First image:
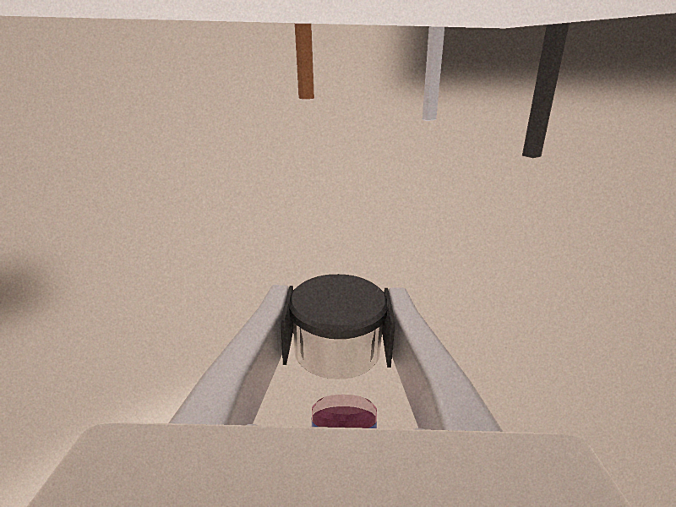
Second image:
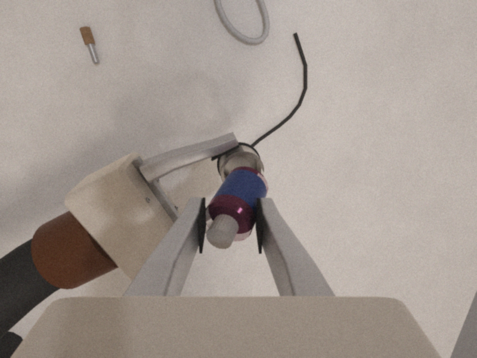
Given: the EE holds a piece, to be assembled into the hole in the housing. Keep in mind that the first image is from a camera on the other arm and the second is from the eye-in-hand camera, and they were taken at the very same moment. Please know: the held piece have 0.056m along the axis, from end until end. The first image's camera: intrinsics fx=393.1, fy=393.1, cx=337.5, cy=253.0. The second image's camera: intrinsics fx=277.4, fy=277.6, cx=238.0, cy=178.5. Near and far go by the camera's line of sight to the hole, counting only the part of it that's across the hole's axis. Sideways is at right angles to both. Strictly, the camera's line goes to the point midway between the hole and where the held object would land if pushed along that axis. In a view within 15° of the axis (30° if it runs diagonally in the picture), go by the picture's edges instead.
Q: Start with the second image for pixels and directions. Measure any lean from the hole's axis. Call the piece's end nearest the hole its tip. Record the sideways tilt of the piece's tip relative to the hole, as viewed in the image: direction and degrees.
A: Right, 28°
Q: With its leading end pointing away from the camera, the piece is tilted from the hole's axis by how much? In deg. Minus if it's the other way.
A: -1
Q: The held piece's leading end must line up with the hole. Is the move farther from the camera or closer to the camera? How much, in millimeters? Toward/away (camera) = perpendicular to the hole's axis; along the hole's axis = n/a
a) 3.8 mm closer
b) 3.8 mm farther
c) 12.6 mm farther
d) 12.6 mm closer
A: b
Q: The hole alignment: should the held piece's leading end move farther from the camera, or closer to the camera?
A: farther
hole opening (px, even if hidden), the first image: (337, 348)
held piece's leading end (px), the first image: (344, 403)
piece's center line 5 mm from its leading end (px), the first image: (344, 414)
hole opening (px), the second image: (242, 172)
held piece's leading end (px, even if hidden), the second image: (247, 183)
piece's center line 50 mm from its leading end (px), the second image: (222, 231)
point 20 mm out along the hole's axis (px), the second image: (246, 181)
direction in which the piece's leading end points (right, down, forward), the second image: [0.31, -0.52, 0.79]
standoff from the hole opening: 32.7 mm
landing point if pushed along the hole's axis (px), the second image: (241, 168)
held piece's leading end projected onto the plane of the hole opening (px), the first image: (346, 347)
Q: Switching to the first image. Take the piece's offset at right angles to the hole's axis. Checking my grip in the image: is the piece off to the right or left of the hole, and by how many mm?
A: Right, 3.8 mm
